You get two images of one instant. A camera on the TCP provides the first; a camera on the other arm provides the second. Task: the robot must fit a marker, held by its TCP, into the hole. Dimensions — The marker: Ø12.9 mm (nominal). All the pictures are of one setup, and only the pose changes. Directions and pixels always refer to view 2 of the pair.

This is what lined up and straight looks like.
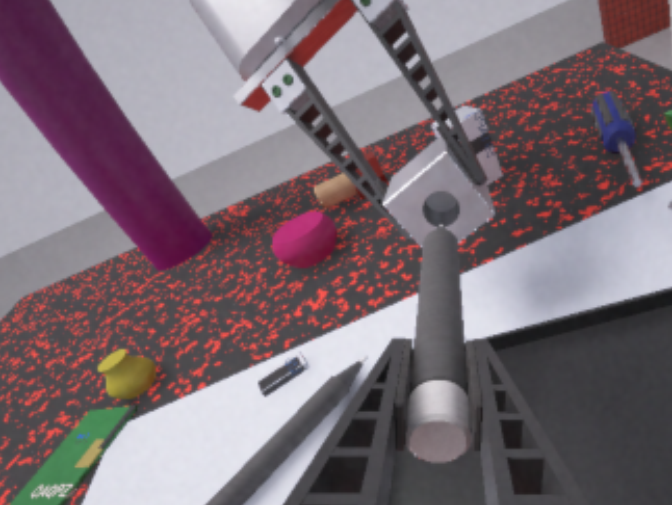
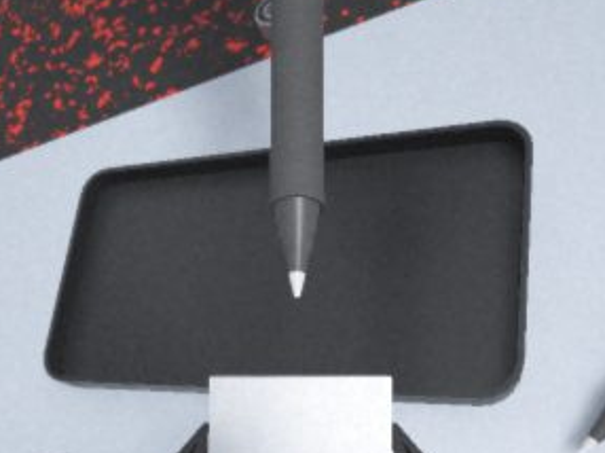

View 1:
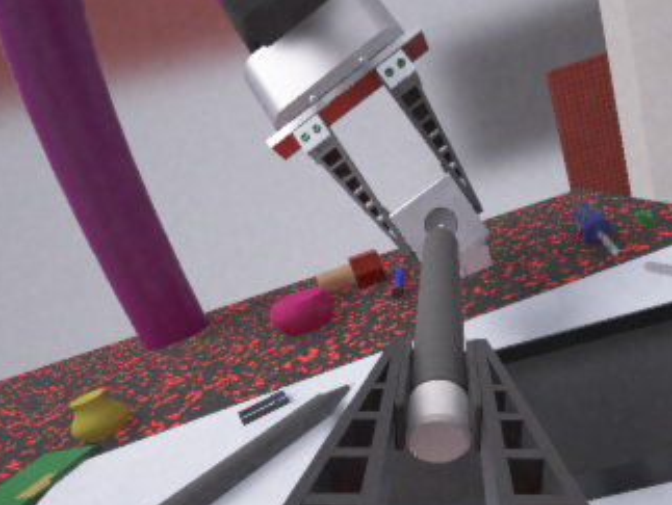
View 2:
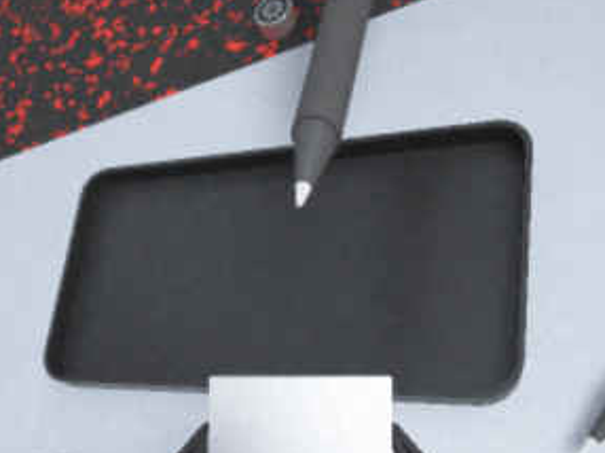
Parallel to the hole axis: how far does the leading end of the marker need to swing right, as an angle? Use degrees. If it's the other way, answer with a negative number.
11
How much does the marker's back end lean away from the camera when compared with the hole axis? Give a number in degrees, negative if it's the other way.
15
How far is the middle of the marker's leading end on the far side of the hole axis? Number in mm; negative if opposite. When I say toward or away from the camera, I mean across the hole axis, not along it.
0.1
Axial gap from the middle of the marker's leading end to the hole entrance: 43.4 mm

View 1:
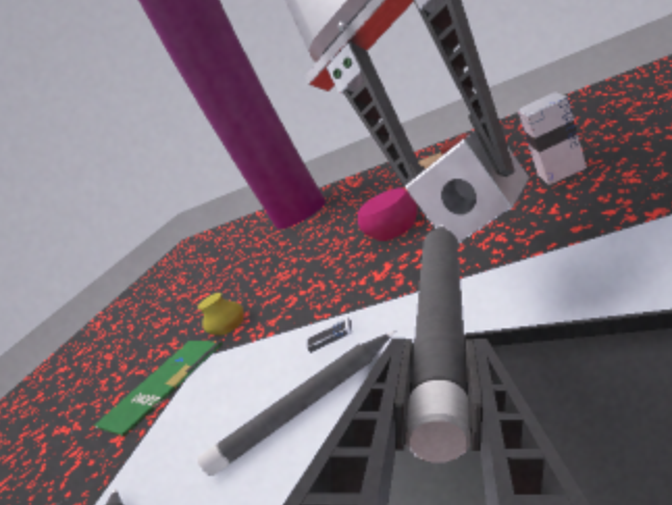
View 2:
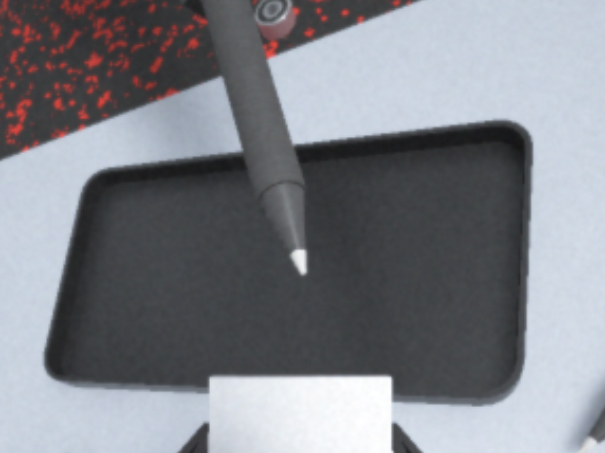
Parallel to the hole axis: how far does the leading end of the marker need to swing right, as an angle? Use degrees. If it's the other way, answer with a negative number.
-15
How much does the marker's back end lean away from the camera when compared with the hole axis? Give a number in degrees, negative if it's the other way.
10
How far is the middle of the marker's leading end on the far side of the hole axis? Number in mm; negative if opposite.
2.6
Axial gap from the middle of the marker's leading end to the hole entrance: 27.7 mm

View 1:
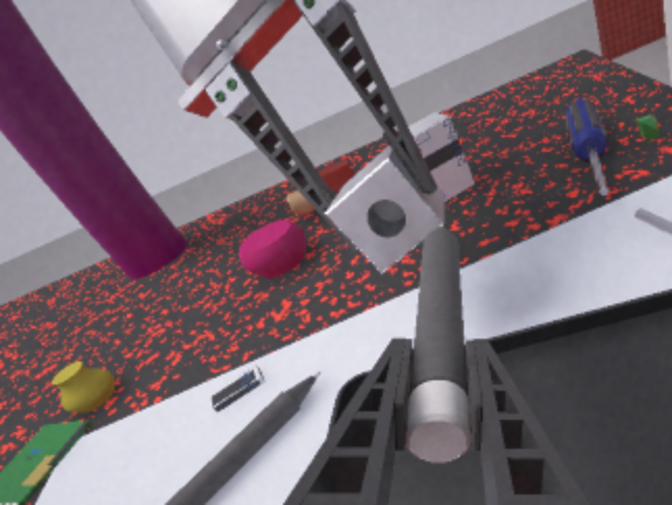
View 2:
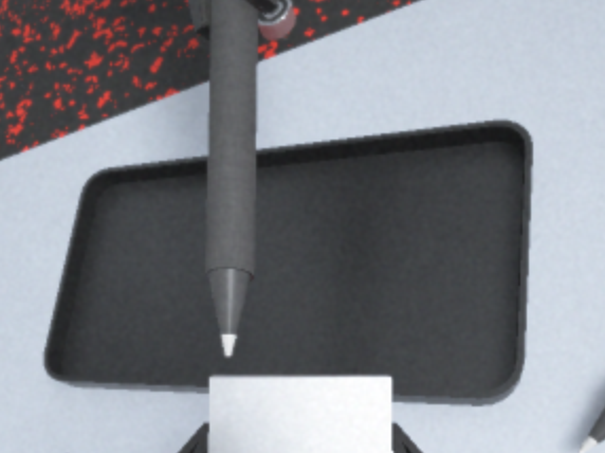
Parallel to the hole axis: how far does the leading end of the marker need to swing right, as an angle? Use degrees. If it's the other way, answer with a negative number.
0
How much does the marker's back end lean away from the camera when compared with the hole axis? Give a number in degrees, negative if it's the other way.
1
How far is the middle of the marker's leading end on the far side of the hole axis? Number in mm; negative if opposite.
15.6
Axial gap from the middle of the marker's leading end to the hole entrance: 9.8 mm

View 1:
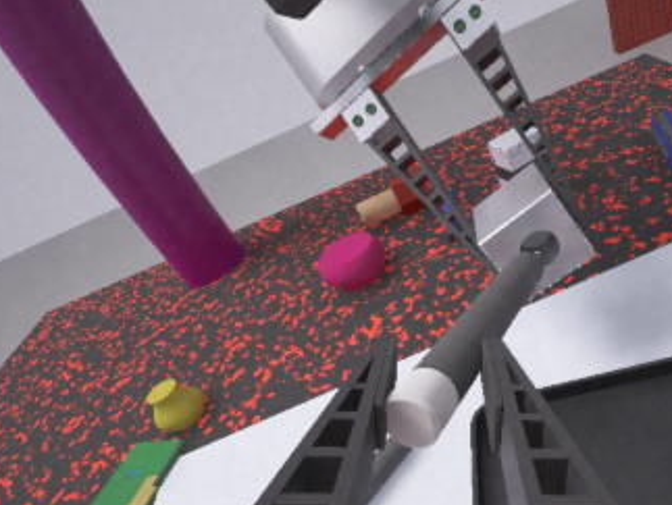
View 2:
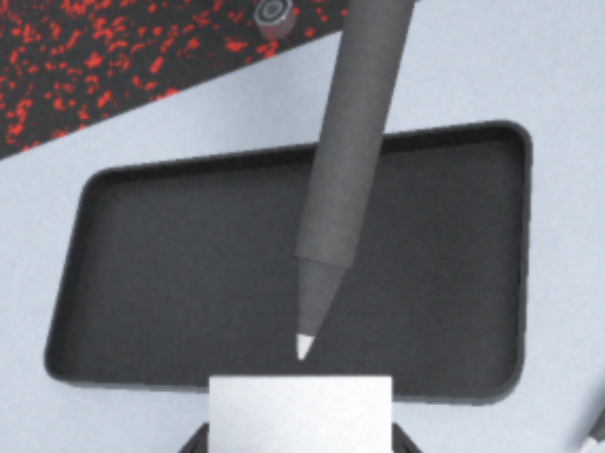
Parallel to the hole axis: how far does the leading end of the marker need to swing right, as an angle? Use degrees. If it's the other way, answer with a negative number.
13
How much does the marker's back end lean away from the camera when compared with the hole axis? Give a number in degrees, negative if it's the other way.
-18
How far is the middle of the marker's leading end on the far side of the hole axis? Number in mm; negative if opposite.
-1.8
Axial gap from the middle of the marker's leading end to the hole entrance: 6.3 mm
